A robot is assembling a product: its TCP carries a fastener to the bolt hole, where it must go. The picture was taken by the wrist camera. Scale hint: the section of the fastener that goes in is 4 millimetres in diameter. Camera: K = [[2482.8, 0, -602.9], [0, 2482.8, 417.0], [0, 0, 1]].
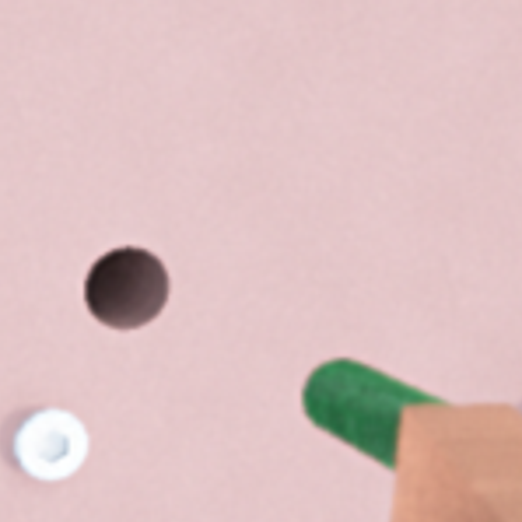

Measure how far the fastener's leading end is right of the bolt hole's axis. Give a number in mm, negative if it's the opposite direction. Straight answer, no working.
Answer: 4
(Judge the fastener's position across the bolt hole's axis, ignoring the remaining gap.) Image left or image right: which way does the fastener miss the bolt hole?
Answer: Image right
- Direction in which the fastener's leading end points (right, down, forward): [0.06, -0.17, 0.98]
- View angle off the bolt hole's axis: 18°
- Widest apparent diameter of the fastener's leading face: 80 px
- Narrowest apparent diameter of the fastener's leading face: 74 px
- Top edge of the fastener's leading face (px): [342, 356]
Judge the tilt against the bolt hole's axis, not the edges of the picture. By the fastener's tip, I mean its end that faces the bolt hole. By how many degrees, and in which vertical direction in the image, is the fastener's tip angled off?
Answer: 3° down
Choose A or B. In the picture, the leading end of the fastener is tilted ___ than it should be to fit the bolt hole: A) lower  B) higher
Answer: A
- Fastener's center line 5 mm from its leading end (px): [372, 412]
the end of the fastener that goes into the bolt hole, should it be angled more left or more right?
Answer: left
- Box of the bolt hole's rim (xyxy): [83, 246, 169, 330]
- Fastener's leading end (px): [339, 395]
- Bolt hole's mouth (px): [126, 288]
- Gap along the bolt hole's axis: 24 mm
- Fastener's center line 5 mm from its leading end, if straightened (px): [375, 418]
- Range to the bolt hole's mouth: 15.3 cm
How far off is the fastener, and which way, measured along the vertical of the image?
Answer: 1 mm toward the bottom
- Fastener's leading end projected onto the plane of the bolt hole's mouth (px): [199, 306]
